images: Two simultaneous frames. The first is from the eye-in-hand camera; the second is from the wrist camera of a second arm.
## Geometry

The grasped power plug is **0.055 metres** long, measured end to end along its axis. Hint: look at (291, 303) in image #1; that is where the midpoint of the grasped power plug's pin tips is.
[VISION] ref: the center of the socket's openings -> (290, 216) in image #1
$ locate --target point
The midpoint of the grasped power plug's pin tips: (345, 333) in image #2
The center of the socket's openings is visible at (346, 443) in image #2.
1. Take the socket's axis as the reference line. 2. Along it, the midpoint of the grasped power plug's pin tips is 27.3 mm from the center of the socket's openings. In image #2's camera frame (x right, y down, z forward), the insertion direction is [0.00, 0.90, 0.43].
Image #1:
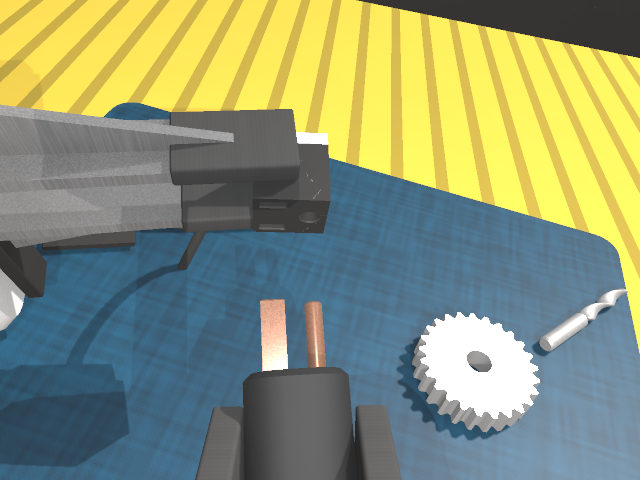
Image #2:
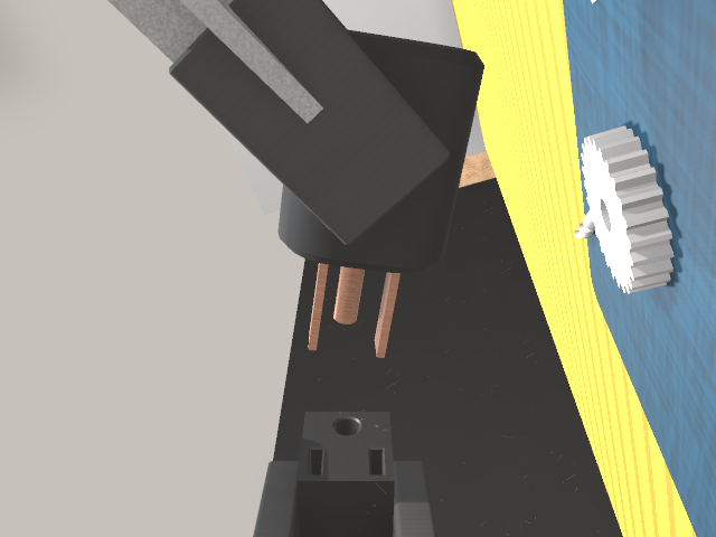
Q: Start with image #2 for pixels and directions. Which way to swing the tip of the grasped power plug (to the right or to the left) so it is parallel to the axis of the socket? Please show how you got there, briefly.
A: Tip at (345, 333)
50 mm back along its center line: (387, 70)
If it were straight, that would be at (342, 69)
The difference has a component of 45.3 px to the right
At about 6.07 px/mm, that's 45.3 / 6.07 = 7.5 mm
Its back end leans asin(7.5 / 50) = 9° that way, so its tip points to the left
So: right

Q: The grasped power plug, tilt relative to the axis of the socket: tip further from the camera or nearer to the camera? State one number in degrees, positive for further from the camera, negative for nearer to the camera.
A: -3

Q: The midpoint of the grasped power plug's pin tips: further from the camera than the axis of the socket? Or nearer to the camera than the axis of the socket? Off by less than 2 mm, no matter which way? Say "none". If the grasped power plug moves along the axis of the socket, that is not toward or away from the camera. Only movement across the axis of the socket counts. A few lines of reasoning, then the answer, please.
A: Image #2: tip at (345, 333), socket at (346, 443)
Image #1: tip at (291, 303), socket at (290, 216)
Let g be the gap along the axis, d the offset away from image #2's camera, and s the offset to the right in image #2
s ≈ -0.1 mm
In image #2 it looks 20.8 mm out along the axis: 0.75 g + 0.66 d = 20.8
In image #1 it looks 0.3 mm across the axis (right is positive): 1.0 d - 0.03 s = 0.3
Solving: g = 27.5 mm, d = 0.3 mm
So: none
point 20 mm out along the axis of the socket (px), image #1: (290, 279)
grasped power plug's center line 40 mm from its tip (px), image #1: (299, 461)
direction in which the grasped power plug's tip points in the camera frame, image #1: [-0.07, -0.95, 0.32]
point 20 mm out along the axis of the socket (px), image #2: (345, 365)
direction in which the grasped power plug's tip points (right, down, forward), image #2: [-0.15, 0.92, 0.37]
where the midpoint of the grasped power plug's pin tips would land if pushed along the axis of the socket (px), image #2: (346, 442)
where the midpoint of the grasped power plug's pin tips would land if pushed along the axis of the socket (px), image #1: (291, 216)

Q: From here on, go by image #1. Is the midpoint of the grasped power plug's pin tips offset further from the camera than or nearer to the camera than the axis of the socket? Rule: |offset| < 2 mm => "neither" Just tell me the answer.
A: neither

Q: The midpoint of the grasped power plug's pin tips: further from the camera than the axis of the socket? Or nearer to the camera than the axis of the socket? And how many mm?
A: 0.0 mm

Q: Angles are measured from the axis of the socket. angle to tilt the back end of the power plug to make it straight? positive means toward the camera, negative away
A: +9°

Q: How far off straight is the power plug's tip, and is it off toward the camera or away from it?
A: 9°, toward the camera
